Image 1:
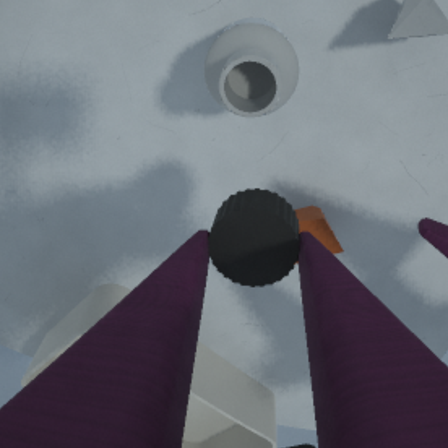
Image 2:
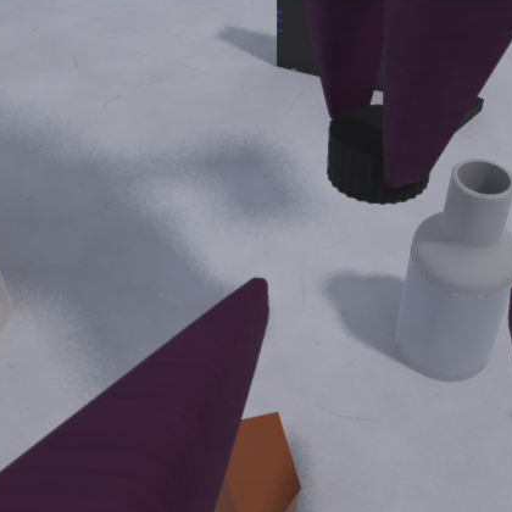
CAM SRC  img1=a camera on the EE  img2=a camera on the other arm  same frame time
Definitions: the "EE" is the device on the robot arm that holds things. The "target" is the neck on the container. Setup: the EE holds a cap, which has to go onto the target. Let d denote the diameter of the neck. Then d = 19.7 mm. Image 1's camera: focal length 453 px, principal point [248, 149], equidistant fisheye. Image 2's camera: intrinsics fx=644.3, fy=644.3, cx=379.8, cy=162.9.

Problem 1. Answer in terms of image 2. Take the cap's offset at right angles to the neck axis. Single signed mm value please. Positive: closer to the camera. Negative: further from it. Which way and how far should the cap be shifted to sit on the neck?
-28

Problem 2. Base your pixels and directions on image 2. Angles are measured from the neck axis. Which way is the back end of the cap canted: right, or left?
It's canted left.

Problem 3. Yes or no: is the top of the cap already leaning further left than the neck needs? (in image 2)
yes

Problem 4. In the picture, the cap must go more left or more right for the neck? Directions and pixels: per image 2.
More right

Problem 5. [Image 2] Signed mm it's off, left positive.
29 mm

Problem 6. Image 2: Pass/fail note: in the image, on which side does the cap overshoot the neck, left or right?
Left

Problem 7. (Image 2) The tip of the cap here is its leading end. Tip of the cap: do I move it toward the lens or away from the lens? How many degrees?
Away from the lens, 4°
